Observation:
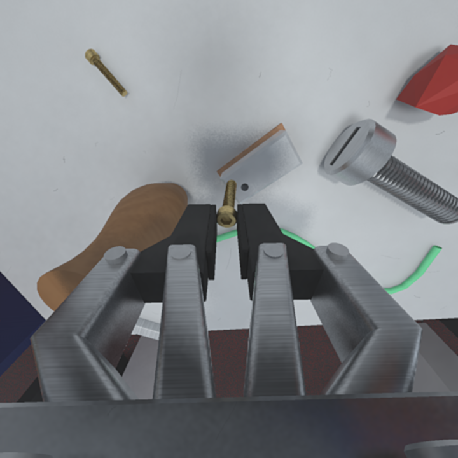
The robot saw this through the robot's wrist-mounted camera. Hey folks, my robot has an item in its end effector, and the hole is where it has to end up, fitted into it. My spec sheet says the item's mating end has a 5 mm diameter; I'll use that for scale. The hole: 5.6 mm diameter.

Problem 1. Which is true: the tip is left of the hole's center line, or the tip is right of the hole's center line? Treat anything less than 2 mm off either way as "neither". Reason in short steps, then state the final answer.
Tip at (231, 184), hole at (244, 187)
Gap along the axis ≈ 44.4 mm
Pushed straight in, it lands at (233, 166)
Its miss has a component of 11.6 px left
Scale that way ≈ 1.44 px/mm
Offset = 11.6 / 1.44 = 8.1 mm
So: Left

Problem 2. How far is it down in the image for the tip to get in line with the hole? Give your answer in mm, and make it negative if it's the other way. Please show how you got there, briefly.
Tip at (231, 184), hole at (244, 187)
Gap along the axis ≈ 44.4 mm
Pushed straight in, it lands at (233, 166)
Its miss has a component of 20.4 px up in the image
Scale that way ≈ 1.45 px/mm
Offset = 20.4 / 1.45 = 14.1 mm
So: 14.1

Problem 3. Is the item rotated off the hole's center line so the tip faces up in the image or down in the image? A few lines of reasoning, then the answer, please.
Tip at (231, 184)
20 mm back along its center line: (228, 208)
If it were straight, that would be at (229, 198)
The difference has a component of 11.0 px down in the image
At about 2.45 px/mm, that's 11.0 / 2.45 = 4.5 mm
Its rear end leans asin(4.5 / 20) = 13° that way, so its tip points up in the image
So: Up

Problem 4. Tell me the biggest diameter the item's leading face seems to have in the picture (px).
10 px

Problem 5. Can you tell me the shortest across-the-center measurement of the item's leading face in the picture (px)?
9 px

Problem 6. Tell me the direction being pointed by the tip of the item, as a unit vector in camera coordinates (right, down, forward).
[0.08, -0.66, 0.75]
